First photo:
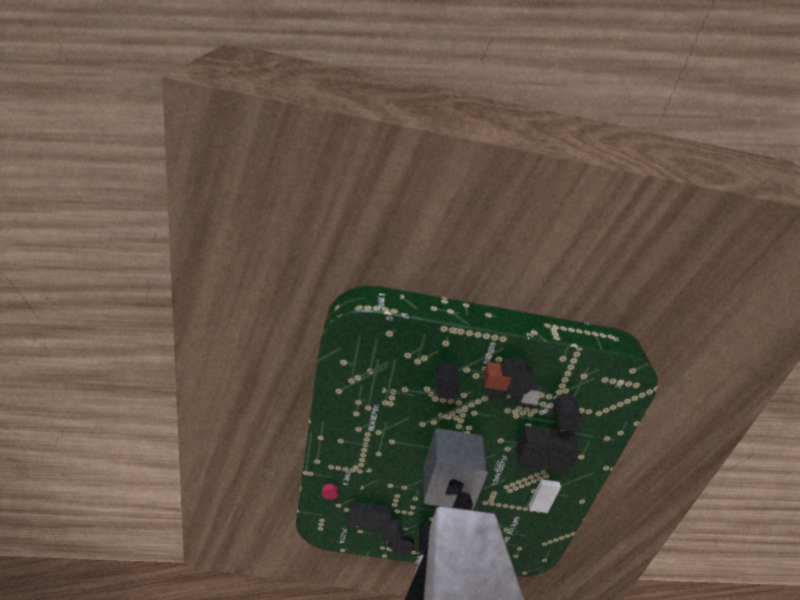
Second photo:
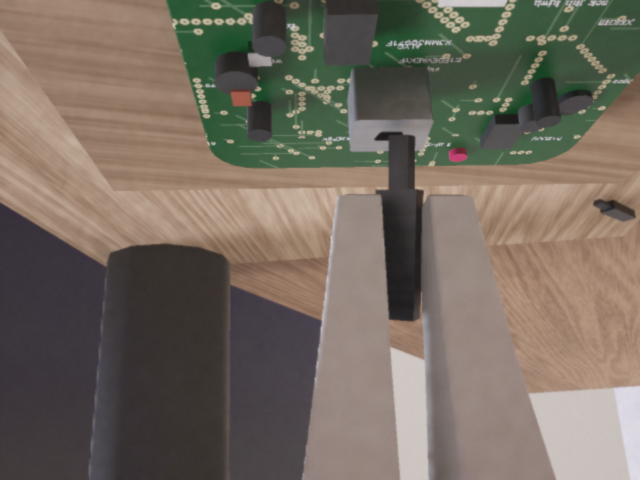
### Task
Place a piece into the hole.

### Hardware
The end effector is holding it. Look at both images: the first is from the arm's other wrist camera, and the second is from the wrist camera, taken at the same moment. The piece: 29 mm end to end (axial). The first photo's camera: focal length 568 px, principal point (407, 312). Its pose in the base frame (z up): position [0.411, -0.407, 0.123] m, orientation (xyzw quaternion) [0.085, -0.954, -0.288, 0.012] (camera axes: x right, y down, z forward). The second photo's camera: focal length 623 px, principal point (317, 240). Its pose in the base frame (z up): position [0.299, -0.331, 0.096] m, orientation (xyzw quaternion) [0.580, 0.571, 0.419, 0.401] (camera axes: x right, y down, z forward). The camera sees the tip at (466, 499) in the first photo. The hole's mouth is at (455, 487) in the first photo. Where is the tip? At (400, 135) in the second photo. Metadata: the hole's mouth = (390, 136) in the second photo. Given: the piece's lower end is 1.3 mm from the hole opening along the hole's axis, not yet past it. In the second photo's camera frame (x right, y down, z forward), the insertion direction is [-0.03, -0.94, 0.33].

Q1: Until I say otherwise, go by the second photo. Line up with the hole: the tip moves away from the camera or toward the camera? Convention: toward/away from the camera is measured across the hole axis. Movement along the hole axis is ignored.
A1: Away
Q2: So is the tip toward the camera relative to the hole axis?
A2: Yes
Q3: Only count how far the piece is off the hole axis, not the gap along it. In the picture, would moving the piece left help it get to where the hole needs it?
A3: Yes
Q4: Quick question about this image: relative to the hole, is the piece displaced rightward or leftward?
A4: It's displaced rightward.
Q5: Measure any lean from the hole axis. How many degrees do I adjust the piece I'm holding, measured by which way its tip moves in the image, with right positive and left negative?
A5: -4.9°
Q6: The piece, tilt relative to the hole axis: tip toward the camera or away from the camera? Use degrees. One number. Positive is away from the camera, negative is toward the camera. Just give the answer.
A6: -20.4
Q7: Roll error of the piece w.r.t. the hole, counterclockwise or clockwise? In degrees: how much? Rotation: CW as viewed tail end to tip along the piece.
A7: 26.8° counterclockwise
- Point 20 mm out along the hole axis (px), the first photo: (460, 582)
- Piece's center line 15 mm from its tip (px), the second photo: (399, 231)
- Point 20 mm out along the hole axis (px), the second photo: (398, 254)
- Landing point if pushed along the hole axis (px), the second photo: (399, 128)
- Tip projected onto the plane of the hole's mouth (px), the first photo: (466, 493)
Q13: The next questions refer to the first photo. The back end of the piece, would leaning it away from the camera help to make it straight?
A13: Yes
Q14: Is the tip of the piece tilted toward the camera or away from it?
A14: away
